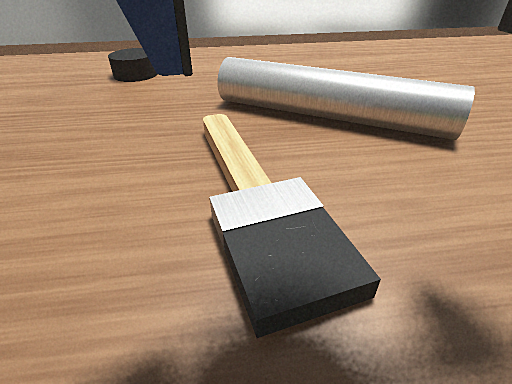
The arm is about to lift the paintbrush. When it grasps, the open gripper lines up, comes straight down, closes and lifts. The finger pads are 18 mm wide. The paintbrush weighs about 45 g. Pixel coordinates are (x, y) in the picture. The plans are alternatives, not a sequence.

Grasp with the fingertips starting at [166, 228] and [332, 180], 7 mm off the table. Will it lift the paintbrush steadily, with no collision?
Yes

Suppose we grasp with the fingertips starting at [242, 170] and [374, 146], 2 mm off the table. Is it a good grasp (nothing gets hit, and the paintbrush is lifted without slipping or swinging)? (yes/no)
no

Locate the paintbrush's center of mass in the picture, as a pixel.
[259, 201]

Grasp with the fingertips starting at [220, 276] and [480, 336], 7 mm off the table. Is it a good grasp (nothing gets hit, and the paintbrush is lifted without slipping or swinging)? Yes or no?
No

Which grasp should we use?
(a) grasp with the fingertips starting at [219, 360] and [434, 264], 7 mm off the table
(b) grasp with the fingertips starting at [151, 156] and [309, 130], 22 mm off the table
(a)
